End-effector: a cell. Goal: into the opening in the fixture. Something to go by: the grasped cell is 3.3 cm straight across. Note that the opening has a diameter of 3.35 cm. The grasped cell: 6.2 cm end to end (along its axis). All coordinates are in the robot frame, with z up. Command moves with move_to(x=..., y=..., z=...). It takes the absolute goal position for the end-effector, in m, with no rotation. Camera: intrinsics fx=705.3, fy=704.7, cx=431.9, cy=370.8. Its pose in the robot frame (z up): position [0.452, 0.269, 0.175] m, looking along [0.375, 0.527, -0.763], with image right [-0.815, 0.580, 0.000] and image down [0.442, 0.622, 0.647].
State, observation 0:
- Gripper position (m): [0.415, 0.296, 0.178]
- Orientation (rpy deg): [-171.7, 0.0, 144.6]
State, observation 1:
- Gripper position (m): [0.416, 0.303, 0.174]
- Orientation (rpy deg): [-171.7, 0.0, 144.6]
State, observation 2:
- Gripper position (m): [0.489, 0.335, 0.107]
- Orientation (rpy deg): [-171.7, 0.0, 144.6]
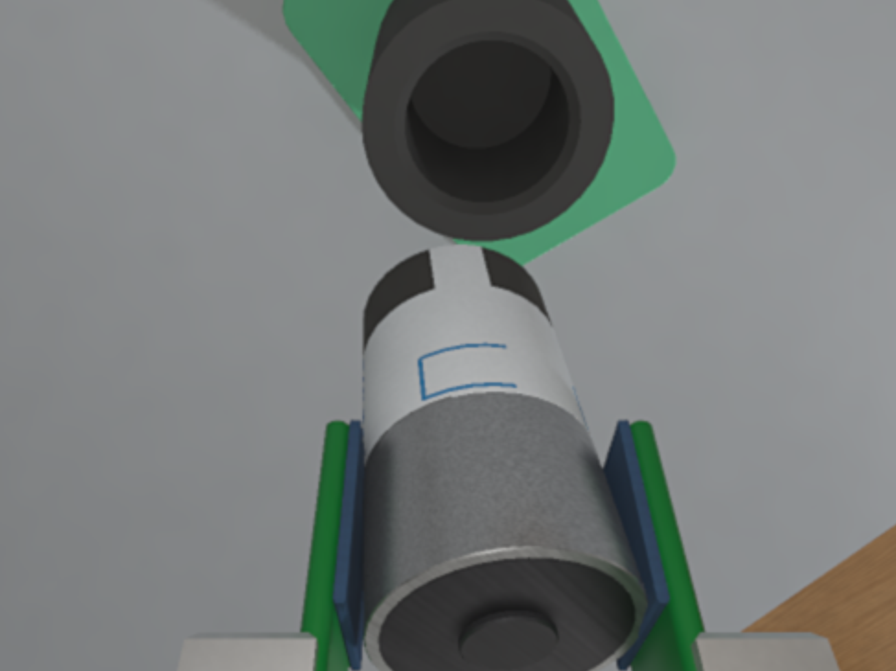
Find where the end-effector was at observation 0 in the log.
[0.415, 0.296, 0.178]

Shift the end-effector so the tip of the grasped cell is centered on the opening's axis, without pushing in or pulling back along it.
move_to(x=0.471, y=0.322, z=0.107)
